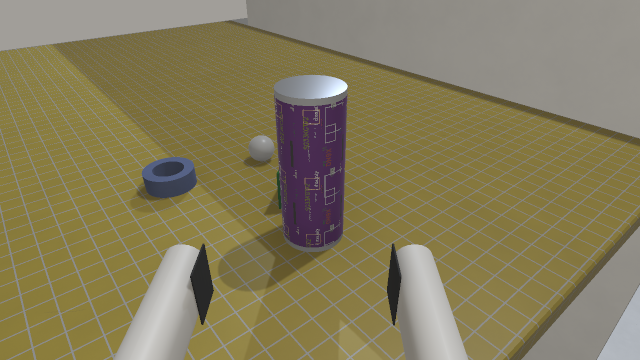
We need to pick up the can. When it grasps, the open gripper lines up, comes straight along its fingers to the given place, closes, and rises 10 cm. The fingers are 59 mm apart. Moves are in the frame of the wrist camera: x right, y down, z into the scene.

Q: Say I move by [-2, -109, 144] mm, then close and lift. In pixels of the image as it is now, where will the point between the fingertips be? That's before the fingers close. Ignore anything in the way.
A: [307, 63]

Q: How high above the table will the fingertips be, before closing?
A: 151 mm

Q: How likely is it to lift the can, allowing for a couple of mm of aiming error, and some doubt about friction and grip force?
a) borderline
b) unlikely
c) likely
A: b
